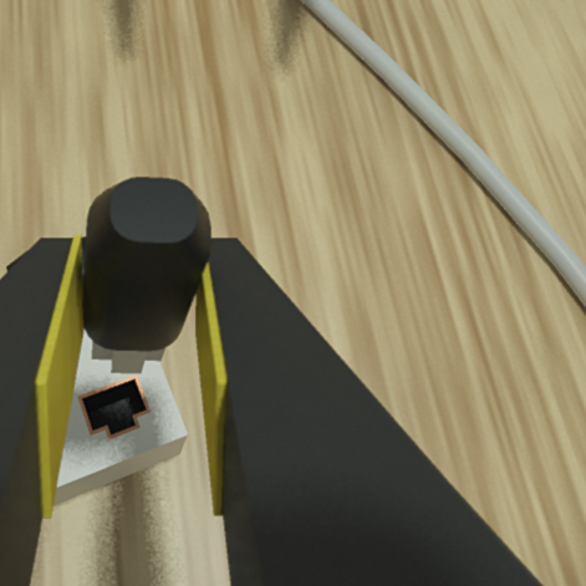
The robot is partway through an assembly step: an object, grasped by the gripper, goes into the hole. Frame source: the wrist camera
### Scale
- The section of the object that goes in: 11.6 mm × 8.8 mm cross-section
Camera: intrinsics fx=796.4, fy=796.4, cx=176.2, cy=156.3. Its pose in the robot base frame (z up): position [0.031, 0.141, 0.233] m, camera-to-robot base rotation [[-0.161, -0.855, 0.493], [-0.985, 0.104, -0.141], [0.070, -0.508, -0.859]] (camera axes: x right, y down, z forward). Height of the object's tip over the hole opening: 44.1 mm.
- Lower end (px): [126, 341]
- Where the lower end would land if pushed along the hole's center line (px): [123, 404]
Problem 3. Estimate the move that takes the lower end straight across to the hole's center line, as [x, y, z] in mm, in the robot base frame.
[0.4, 2.0, 0.0]
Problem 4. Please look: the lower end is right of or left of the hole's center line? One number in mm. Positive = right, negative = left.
2
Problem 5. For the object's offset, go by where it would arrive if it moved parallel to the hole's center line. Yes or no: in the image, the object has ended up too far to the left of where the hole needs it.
No
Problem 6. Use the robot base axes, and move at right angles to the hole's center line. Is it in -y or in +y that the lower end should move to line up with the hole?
+y
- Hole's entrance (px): [114, 404]
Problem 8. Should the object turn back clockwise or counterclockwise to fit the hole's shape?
counterclockwise
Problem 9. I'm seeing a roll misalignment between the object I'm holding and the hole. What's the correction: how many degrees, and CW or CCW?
21° CCW
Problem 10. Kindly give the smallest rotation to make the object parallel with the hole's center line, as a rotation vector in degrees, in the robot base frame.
[-3, 0, 0]
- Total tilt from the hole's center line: 3°
